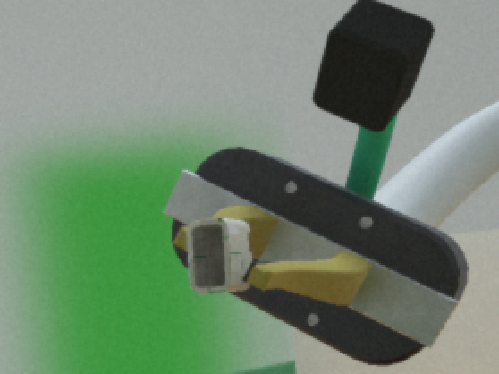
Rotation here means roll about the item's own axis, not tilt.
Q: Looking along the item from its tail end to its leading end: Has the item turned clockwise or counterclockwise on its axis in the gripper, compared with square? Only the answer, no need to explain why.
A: Clockwise
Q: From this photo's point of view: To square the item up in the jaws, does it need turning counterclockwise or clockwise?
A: Clockwise
